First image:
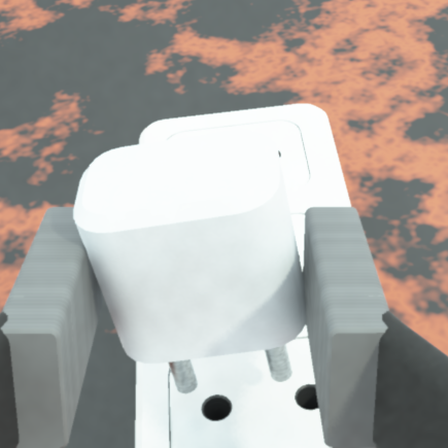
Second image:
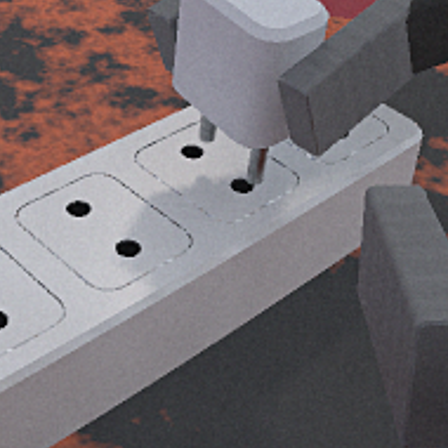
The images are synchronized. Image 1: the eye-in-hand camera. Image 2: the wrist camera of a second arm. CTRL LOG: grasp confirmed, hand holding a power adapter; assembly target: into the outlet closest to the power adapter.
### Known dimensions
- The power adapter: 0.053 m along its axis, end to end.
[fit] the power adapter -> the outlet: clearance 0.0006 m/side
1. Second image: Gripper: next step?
Swing the power adapter's back end 6 deg farther from the camera, pivoting on its lower end. Roll it 4 deg counterclockwise, as seen from its back end. Shift the power adapter 3.2 mm left and 4.2 mm farther from the camera. Then guide it straight in.
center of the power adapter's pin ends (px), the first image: (234, 380)
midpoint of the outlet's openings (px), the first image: (263, 402)
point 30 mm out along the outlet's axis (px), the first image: (251, 302)
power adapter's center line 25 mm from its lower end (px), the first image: (208, 291)
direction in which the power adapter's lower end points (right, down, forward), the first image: [0.19, 0.80, 0.56]
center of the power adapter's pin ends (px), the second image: (230, 159)
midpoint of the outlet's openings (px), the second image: (216, 168)
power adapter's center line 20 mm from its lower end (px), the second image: (239, 99)
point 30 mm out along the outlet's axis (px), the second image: (226, 72)
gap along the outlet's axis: 6.7 mm
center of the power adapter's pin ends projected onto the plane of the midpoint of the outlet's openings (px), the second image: (227, 179)
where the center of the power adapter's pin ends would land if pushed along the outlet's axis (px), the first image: (237, 401)
